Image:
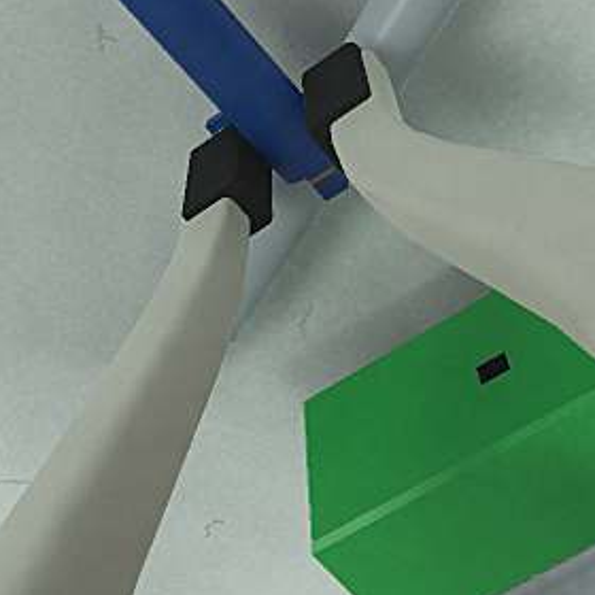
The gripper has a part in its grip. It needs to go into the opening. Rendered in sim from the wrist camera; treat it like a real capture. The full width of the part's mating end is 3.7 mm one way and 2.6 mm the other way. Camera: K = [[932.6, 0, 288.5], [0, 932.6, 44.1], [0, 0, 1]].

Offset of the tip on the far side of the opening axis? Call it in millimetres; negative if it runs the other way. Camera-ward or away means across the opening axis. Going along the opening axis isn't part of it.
10.2
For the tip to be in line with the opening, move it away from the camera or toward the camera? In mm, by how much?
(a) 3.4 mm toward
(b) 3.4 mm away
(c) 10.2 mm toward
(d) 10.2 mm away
c
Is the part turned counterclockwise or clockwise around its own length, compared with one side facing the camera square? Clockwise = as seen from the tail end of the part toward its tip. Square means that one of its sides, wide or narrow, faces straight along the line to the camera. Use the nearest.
clockwise
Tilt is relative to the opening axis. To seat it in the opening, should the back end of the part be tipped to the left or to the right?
right
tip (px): (338, 189)
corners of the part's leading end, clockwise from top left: (327, 190), (349, 176), (349, 187), (326, 201)
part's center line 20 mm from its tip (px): (240, 79)
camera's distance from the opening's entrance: 13.1 cm
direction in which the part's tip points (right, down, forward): [0.62, 0.72, 0.31]
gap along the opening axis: 28.9 mm
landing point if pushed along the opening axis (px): (454, 333)
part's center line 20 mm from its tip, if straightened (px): (246, 75)
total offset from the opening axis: 10.2 mm
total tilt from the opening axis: 2 degrees
